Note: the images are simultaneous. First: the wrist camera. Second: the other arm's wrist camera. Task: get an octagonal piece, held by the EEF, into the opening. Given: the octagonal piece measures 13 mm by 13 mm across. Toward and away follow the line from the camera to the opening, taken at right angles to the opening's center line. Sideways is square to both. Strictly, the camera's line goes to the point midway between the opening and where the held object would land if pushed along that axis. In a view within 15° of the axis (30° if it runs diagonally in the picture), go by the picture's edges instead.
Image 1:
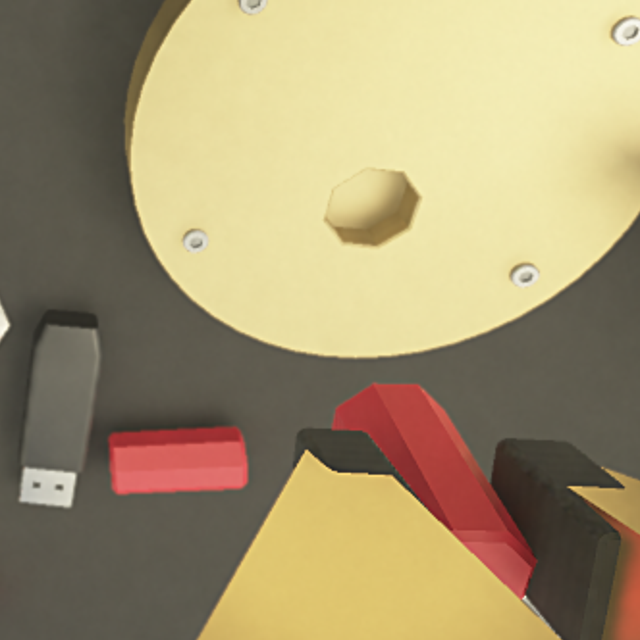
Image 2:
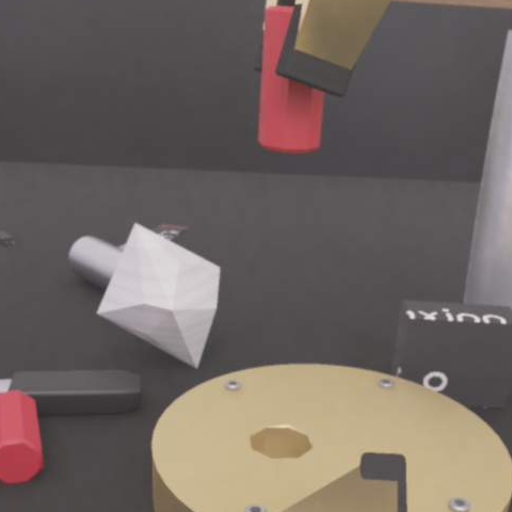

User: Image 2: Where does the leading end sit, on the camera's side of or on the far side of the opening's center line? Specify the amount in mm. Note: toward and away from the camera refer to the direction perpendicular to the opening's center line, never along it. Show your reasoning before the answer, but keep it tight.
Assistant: Image 2: leading end at (288, 147), opening at (280, 441)
Image 1: leading end at (383, 421), opening at (372, 209)
Let g be the gap along the axis, d the offset away from image 2's camera, and s the offset to the right in image 2
s ≈ -3.0 mm
In image 2 it looks 67.7 mm out along the axis: 0.85 g + 0.52 d + 0.01 s = 67.7
In image 1 it looks 24.6 mm out along the axis: 0.5 g - 0.68 d - 0.53 s = 24.6
Solving: g = 69.2 mm, d = 17.1 mm
Answer: Far side, 17.1 mm
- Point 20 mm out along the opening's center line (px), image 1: (405, 259)
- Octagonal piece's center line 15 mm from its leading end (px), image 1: (424, 498)
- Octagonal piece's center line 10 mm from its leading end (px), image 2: (291, 101)
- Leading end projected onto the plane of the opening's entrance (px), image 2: (271, 408)
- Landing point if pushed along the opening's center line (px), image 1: (277, 200)
